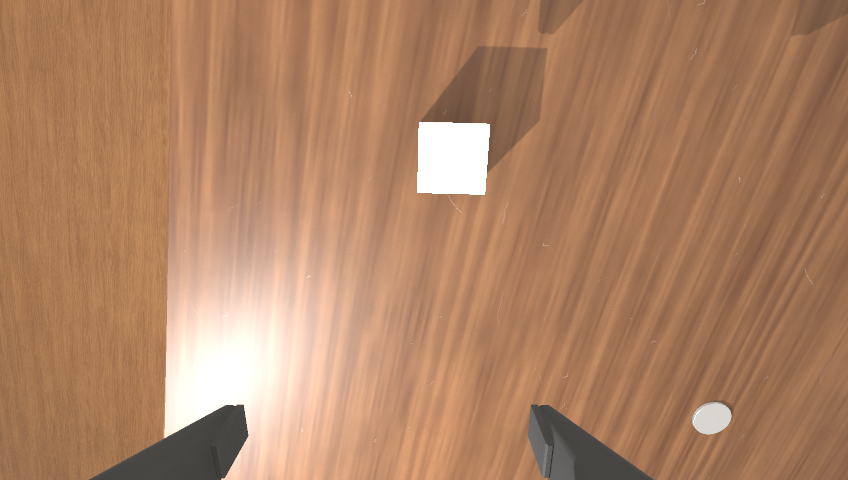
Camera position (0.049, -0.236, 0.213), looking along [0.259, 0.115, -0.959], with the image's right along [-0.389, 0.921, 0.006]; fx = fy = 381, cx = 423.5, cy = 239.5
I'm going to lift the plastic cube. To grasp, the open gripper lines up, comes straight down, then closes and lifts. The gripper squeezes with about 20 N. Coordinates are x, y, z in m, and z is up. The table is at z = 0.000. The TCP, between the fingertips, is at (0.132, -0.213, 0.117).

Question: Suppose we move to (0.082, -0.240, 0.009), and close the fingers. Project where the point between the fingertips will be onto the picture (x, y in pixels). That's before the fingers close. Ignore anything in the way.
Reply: (390, 183)

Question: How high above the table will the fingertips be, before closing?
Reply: 0.009 m

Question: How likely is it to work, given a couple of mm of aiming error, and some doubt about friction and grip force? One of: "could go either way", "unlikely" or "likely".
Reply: unlikely

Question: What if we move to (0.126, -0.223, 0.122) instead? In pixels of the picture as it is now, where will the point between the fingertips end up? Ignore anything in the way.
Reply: (360, 405)
